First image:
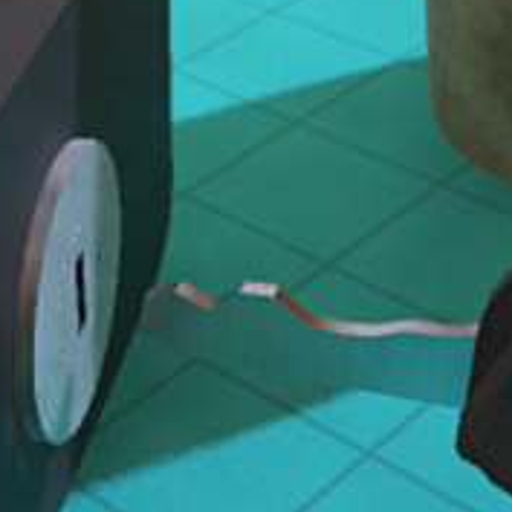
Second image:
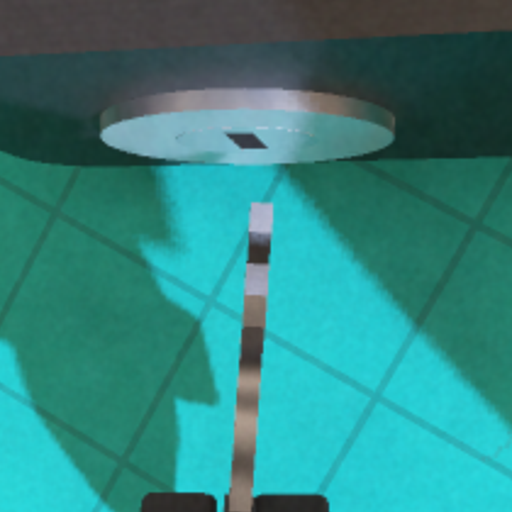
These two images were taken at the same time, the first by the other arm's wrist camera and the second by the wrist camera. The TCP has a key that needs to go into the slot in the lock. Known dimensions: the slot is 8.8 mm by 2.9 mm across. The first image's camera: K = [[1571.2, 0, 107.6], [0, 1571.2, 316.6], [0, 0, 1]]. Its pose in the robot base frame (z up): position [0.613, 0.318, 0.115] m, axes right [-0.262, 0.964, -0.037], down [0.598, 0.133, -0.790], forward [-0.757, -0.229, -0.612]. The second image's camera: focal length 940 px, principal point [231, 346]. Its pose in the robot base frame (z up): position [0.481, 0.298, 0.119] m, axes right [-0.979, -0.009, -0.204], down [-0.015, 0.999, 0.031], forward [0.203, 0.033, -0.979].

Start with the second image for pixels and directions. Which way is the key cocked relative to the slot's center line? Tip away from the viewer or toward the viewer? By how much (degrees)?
Toward, 1°

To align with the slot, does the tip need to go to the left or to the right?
Left

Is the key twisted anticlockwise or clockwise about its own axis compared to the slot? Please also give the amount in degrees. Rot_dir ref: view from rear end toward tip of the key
Clockwise, 11°

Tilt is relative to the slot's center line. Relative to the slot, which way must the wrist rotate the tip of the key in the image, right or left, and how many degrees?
Left, 4 degrees

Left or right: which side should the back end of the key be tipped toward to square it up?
Right

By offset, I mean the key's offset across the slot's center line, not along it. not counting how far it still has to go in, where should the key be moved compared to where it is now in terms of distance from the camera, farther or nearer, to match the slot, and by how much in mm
nearer, 1 mm

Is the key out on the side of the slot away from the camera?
Yes
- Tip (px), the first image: [147, 304]
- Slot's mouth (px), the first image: [80, 293]
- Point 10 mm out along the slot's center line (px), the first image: [182, 307]
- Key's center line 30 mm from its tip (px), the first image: [463, 363]
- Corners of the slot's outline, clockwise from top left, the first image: [82, 247], [86, 320], [78, 338], [73, 264]
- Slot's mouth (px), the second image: [246, 140]
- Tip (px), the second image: [262, 204]
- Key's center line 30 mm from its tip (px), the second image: [240, 496]
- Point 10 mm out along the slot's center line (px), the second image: [245, 241]
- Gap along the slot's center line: 6 mm
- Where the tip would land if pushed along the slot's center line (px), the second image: [262, 142]
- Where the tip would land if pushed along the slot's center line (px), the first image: [85, 296]

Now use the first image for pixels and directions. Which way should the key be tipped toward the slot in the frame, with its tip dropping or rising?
dropping

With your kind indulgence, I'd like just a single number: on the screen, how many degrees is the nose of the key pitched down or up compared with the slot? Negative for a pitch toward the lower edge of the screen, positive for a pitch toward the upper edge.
+3°
